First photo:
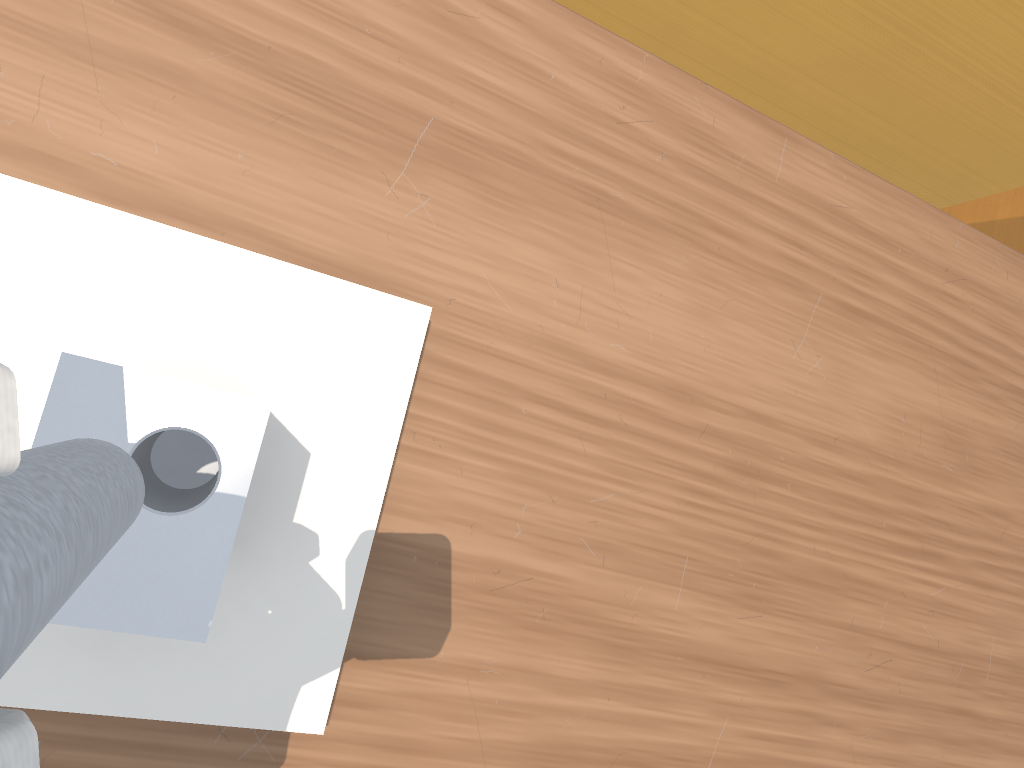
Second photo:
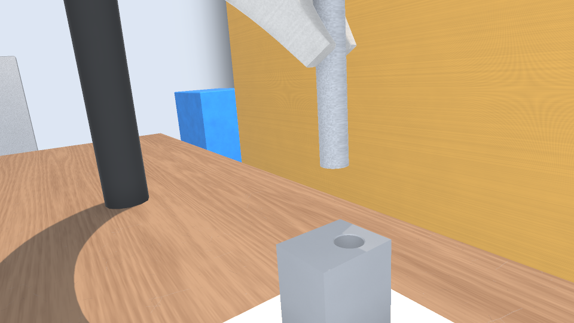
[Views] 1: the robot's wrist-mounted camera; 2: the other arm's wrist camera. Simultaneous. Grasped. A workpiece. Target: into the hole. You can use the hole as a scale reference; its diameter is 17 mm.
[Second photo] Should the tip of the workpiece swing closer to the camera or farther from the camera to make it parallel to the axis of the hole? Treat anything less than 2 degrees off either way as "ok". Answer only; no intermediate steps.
ok
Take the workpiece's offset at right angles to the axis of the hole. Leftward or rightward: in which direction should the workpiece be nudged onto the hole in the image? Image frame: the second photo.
Rightward
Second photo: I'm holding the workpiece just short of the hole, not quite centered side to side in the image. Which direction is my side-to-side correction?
Rightward.
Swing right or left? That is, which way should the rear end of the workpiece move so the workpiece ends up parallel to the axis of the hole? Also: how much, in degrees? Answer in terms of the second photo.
0.0 degrees
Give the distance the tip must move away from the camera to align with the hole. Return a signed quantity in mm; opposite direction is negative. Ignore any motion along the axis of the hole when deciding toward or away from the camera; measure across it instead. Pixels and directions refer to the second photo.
-5.3
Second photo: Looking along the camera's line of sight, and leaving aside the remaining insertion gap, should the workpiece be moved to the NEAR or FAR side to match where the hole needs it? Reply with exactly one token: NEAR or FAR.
NEAR
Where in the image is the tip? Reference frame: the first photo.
[83, 493]
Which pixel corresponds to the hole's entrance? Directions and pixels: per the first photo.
[173, 471]
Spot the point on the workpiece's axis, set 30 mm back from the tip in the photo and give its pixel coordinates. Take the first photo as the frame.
[25, 528]
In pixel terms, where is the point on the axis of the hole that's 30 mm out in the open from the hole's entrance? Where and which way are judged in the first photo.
[158, 487]
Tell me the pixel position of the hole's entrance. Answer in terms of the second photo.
[348, 240]
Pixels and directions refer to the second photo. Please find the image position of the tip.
[334, 165]
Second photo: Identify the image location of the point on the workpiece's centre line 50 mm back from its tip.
[331, 72]
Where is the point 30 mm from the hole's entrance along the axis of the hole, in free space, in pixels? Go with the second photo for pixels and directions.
[347, 190]
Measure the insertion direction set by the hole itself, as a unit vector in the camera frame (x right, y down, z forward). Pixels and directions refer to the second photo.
[0.06, 0.97, 0.24]
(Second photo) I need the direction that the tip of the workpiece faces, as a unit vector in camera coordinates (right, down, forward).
[0.06, 0.97, 0.24]
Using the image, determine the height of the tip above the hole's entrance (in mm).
43.3 mm
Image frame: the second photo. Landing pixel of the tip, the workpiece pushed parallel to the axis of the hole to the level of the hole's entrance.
[336, 236]
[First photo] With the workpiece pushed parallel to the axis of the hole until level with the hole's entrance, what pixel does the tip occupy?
[126, 467]
